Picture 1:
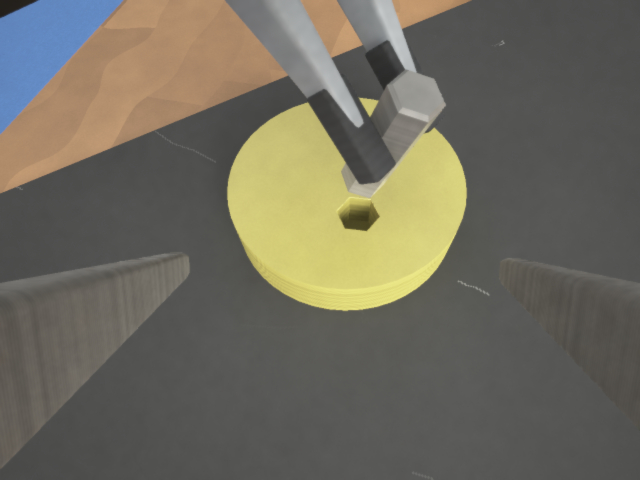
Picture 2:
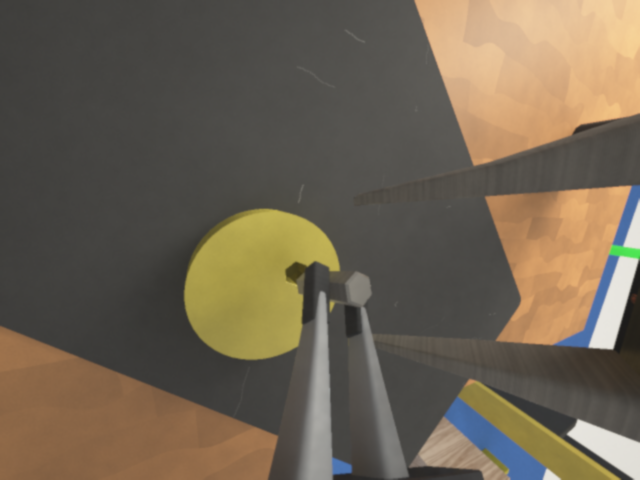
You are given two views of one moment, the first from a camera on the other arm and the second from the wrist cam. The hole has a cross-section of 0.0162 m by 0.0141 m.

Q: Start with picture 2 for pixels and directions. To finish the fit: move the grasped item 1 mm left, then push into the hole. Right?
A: Not yet. That move goes the wrong way. Tilt the grasped item's rear end 7° left and 16° down in the image, pivoting on its tip. Roll it 2° counterclockwise, as seen from its rear end. Move the grasped item 1 mm right. Then guide it straight in.
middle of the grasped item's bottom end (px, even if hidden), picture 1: (361, 179)
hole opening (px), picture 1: (358, 213)
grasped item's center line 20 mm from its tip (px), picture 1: (382, 148)
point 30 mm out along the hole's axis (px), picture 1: (362, 160)
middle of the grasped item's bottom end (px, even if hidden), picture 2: (307, 284)
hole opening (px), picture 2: (296, 273)
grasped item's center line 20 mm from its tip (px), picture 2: (326, 286)
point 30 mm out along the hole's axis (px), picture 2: (316, 291)
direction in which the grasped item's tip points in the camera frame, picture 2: [-0.55, 0.07, 0.83]
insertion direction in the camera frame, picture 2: [-0.46, -0.22, 0.86]
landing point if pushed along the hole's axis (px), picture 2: (295, 273)
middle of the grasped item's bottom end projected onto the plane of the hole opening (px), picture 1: (359, 211)
